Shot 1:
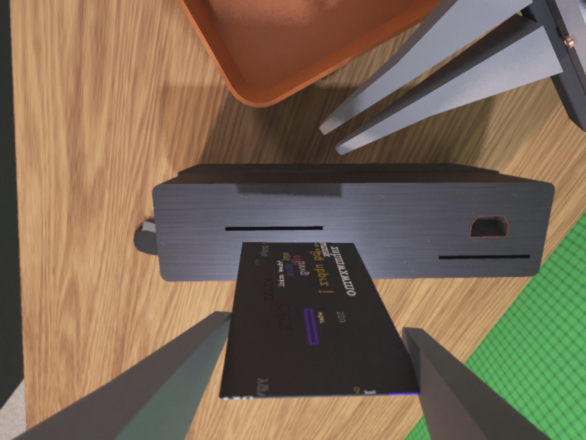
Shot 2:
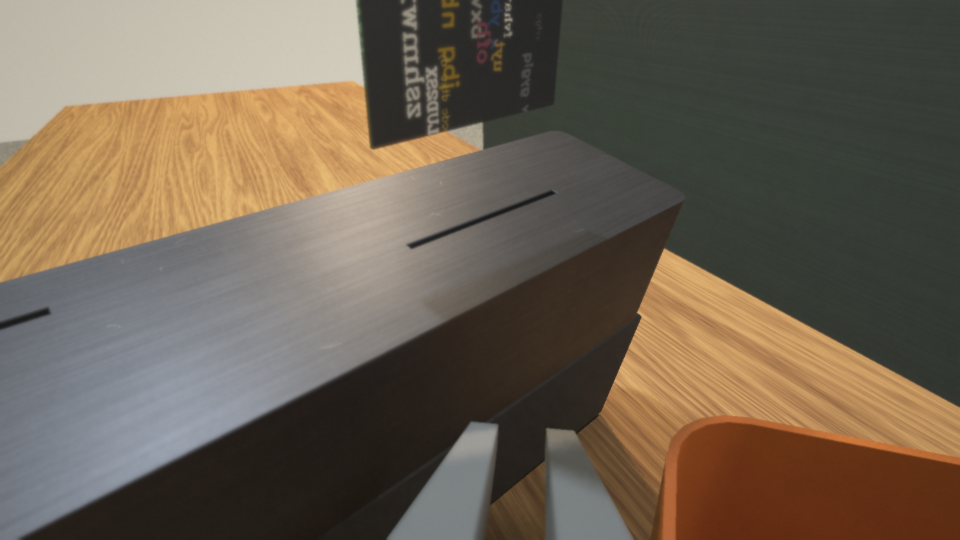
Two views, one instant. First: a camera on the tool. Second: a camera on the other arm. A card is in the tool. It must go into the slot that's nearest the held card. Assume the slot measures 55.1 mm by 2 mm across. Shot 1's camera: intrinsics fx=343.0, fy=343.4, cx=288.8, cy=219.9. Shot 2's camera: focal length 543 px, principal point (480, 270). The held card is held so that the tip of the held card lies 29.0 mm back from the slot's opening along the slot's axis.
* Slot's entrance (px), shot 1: (274, 228)
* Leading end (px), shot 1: (298, 243)
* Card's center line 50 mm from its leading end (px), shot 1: (309, 307)
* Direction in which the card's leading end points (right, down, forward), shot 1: [-0.05, -0.40, 0.92]
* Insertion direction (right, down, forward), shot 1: [-0.03, -0.25, 0.97]
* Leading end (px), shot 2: (473, 124)
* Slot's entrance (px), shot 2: (489, 215)
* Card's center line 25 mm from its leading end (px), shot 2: (474, 3)
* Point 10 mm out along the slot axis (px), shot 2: (495, 183)
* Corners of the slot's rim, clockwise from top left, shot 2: (407, 243), (551, 190), (556, 192), (412, 248)
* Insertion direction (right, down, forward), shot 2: [-0.14, 0.79, 0.60]
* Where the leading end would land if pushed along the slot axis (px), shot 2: (458, 229)
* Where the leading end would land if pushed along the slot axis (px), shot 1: (295, 227)

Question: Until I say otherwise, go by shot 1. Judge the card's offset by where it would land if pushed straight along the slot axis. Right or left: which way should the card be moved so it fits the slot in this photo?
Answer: left

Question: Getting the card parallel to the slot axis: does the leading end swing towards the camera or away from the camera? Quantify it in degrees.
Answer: Away, 9 degrees

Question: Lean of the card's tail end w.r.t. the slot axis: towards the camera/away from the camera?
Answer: Away

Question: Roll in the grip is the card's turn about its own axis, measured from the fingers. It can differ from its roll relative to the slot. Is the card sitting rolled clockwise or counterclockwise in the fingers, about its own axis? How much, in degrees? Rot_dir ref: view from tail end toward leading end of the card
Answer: Clockwise, 1 degree

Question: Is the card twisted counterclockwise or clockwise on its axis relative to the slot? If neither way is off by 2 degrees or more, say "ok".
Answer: ok

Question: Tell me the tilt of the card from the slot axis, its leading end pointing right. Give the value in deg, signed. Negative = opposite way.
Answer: -1

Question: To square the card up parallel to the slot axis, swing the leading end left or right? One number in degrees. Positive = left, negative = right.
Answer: -1

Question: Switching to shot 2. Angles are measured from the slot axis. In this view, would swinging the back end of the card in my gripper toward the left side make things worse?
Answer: Yes

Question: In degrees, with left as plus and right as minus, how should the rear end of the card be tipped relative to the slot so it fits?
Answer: -7°
